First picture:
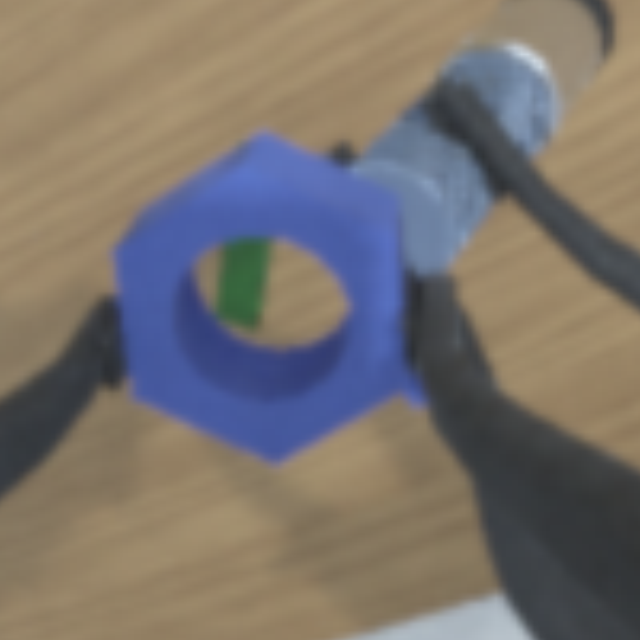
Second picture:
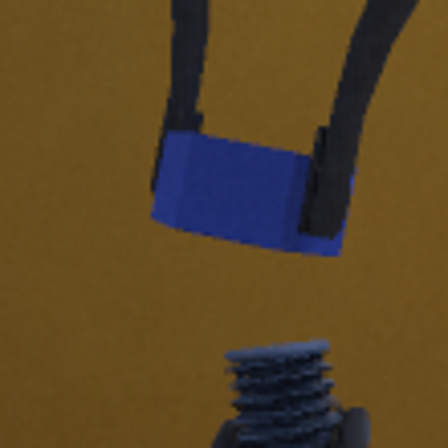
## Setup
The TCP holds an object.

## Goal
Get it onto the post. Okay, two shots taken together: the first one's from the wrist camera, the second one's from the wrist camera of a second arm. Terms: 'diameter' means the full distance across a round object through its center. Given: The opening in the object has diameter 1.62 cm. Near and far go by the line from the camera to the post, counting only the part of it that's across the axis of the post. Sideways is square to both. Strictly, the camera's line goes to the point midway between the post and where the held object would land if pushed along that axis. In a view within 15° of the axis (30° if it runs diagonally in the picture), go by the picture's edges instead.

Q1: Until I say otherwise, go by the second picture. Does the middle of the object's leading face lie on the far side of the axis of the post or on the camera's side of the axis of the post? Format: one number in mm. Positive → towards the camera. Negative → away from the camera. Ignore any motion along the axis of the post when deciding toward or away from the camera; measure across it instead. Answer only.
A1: -5.0
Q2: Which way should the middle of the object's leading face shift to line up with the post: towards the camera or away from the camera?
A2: Towards
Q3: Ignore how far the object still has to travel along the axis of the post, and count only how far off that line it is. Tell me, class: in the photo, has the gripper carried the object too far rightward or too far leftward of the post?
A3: It has carried it too far leftward.
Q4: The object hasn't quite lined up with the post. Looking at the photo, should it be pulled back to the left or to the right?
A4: It should be pulled back to the right.
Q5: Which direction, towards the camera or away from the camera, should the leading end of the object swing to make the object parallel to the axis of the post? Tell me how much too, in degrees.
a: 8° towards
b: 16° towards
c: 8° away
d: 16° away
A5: a
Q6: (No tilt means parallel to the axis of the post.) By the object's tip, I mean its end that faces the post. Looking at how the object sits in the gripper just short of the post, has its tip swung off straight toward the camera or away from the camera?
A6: Its tip has swung 8° away from the camera.
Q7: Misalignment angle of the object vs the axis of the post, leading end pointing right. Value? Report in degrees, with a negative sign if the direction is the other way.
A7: -17
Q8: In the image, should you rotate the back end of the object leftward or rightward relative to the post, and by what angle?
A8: Leftward, 17°
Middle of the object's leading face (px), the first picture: (276,272)
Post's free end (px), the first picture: (386,229)
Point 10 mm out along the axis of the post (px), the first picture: (354,267)
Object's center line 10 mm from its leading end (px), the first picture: (265,307)
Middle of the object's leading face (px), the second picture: (242,238)
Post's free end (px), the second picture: (276,346)
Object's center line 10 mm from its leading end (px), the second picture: (255,173)
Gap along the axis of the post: 16.4 mm
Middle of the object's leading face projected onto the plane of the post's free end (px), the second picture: (255,347)
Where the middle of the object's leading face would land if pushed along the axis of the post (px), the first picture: (337,211)
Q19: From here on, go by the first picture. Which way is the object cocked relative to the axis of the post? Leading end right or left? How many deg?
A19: Left, 9°
